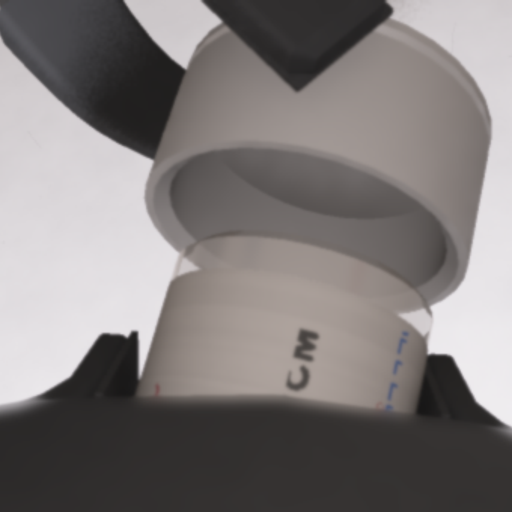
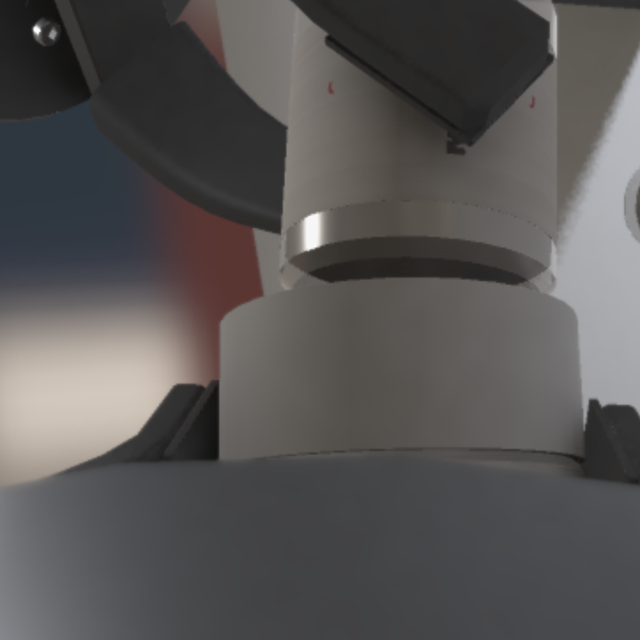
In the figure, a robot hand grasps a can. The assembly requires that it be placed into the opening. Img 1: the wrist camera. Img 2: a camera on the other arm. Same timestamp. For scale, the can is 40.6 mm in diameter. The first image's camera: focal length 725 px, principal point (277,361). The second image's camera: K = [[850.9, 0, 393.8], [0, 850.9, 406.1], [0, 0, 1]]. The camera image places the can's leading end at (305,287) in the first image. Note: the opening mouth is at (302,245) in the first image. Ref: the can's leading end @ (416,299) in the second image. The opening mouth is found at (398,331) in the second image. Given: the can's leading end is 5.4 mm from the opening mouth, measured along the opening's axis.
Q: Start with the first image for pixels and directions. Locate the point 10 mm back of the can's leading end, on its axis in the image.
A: (290,346)
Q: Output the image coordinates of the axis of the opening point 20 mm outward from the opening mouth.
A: (270,363)
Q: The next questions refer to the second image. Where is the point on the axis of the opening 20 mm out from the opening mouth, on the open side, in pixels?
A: (395,200)
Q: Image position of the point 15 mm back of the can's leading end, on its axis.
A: (419,203)
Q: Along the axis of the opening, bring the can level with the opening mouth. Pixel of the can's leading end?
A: (417,335)
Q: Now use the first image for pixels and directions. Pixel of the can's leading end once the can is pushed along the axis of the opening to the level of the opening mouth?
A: (313,256)
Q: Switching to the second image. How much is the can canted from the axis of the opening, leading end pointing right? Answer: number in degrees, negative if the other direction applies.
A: -3
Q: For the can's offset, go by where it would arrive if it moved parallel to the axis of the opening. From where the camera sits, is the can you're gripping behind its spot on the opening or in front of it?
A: Behind
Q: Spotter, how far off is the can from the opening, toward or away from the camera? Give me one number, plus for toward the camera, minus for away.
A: -2.3 mm
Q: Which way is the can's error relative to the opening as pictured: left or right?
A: Right
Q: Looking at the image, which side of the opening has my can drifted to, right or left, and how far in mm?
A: Right, 2.7 mm
